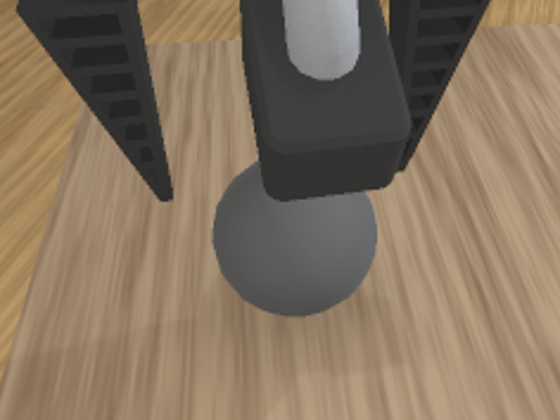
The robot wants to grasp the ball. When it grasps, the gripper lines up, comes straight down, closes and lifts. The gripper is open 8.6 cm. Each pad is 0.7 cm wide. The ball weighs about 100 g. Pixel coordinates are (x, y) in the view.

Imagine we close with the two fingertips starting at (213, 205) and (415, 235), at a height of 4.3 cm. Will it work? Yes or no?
Yes
